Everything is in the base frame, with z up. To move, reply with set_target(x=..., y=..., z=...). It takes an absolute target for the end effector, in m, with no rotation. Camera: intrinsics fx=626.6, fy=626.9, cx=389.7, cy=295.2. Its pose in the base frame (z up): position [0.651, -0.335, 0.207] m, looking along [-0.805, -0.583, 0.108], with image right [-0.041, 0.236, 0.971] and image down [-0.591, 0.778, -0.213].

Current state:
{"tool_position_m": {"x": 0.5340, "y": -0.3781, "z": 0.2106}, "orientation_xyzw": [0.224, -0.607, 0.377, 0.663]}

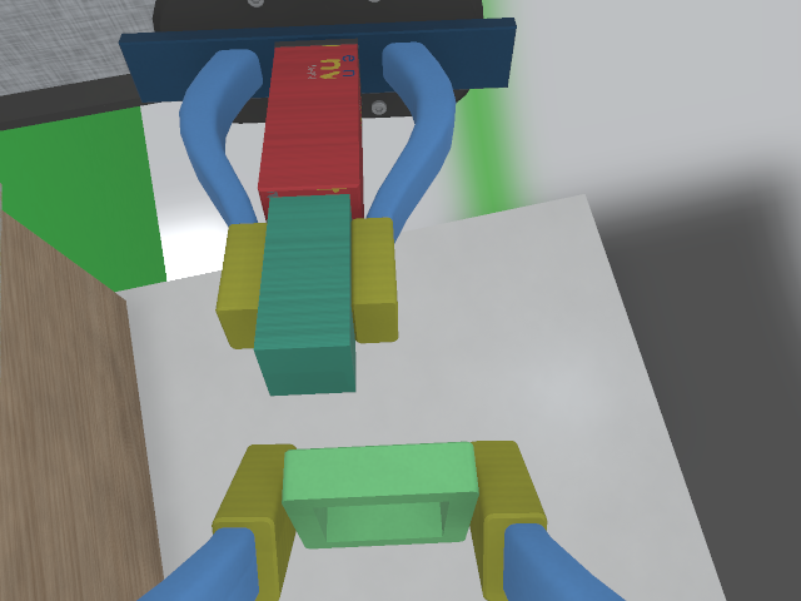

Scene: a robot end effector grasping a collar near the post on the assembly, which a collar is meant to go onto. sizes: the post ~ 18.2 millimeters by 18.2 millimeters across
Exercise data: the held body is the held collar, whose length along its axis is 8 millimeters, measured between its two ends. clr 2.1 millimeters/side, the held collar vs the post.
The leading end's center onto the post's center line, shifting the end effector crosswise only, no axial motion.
set_target(x=0.5389, y=-0.3809, z=0.1970)
